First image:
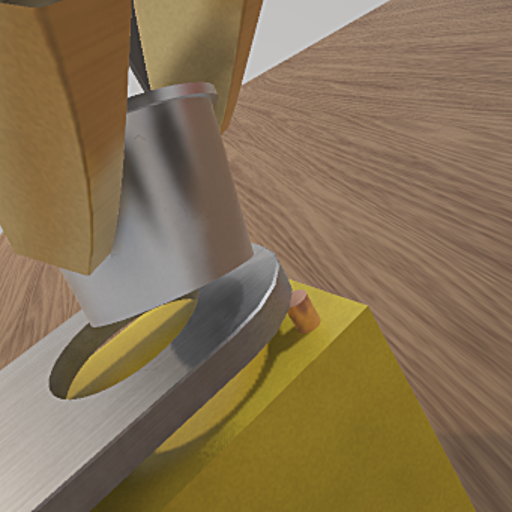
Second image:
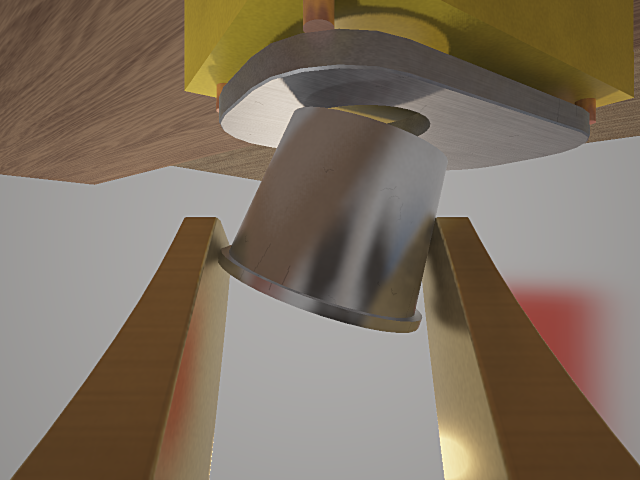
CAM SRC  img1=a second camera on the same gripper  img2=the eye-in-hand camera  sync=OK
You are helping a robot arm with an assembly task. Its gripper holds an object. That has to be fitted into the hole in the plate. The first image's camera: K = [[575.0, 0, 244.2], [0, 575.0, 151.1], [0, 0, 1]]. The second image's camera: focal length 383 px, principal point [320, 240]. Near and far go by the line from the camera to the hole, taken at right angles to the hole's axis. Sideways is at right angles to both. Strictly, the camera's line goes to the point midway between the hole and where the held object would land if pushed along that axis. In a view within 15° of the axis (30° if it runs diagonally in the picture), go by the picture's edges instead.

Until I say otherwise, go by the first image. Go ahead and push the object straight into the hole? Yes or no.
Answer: No. Swing the object's tail end 11 deg left and 16 deg towards the camera, pivoting on its leading end. Shift the object 12.1 mm left and 14.1 mm away from the camera. Then slide it straight in.
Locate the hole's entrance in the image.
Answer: [124, 332]
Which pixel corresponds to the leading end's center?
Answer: [174, 287]
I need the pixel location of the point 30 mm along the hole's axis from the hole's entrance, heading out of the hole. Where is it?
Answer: [41, 208]
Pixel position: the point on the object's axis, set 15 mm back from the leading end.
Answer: [143, 210]
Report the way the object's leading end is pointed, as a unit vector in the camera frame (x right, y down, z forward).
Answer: [0.39, 0.92, -0.06]
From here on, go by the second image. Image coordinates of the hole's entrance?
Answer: [358, 130]
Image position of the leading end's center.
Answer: [368, 140]
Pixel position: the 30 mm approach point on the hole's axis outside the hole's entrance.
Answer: [358, 252]
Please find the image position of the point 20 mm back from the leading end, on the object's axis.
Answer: [336, 236]
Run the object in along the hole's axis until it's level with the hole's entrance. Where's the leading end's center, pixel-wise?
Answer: [368, 101]
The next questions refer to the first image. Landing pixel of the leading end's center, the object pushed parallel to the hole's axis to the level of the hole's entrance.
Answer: [195, 319]
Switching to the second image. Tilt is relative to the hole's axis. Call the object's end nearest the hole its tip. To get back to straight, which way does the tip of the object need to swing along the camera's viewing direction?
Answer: Away from the camera
